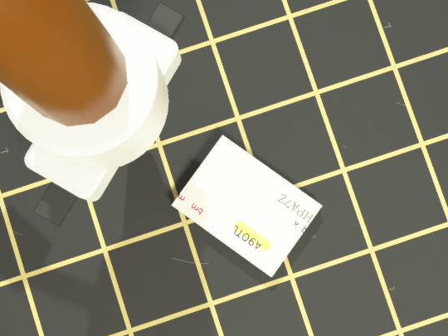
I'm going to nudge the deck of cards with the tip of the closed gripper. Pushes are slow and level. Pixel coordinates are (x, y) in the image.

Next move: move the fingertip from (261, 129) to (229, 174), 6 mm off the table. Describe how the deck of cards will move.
It slides, and turns counterclockwise by about 20° (seen from above).
